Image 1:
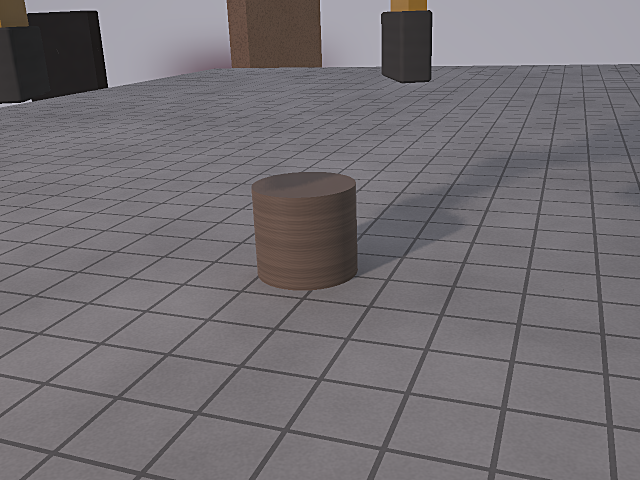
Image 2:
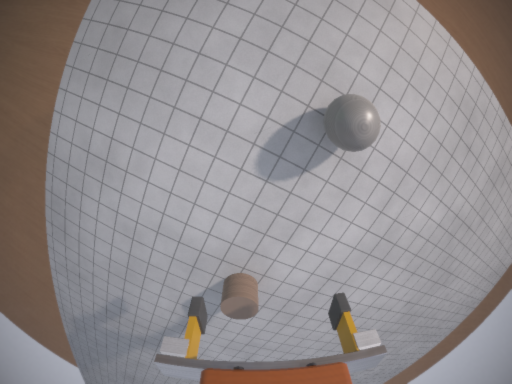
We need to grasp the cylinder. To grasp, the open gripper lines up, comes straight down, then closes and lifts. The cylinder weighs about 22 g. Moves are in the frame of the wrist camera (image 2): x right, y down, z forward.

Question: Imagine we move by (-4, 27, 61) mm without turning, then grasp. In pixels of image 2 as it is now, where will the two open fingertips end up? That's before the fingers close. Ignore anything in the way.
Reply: (216, 301) and (304, 300)

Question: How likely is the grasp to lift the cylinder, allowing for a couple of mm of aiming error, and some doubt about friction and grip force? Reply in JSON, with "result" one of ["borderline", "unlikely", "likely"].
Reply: {"result": "likely"}

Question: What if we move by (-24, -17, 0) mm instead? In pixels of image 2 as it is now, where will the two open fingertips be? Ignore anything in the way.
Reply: (167, 280) and (295, 283)

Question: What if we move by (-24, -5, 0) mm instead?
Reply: (170, 297) and (295, 300)
